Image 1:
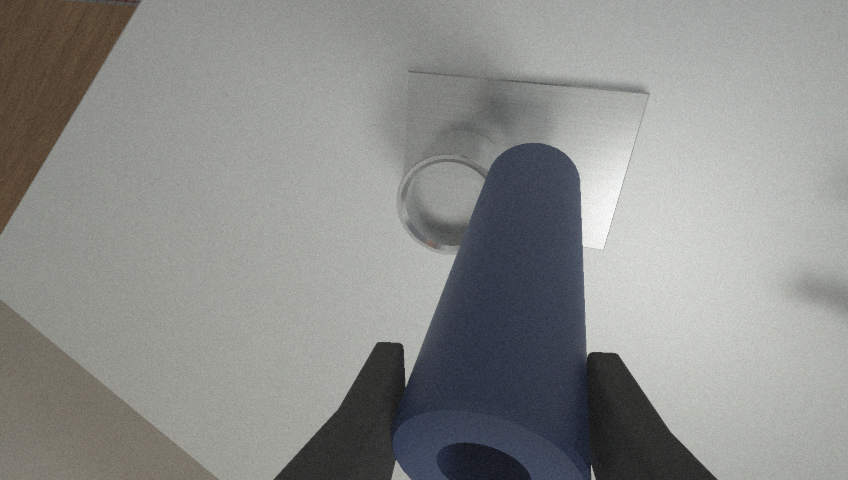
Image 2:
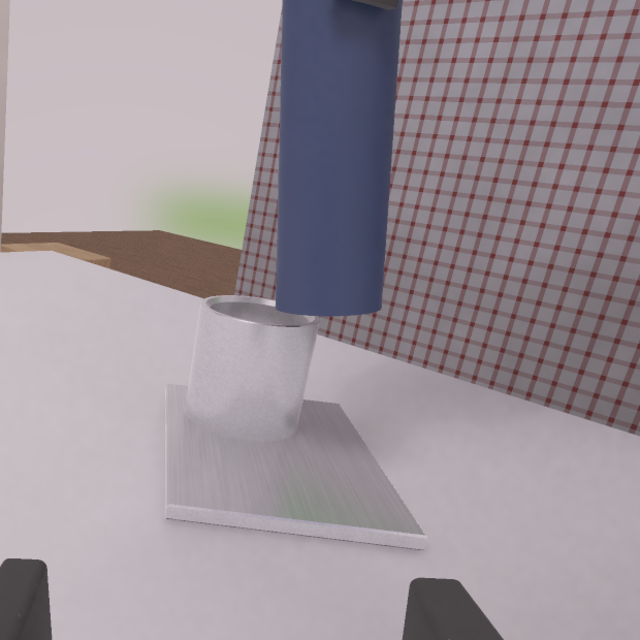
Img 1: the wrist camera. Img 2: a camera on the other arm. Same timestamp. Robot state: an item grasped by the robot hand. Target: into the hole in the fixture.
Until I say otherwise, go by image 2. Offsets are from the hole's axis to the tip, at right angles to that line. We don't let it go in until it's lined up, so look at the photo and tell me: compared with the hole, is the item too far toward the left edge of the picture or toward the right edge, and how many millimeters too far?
Toward the right edge, 25 mm
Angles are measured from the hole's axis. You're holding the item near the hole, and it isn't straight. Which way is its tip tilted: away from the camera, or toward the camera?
toward
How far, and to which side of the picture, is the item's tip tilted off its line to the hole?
9.2° to the right
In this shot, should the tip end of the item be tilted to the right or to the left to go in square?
It should be tilted to the left.
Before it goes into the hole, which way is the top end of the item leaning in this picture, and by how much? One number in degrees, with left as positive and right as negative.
9.2°
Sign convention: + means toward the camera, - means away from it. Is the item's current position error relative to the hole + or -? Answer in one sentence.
The error is +.
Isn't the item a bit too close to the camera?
Yes
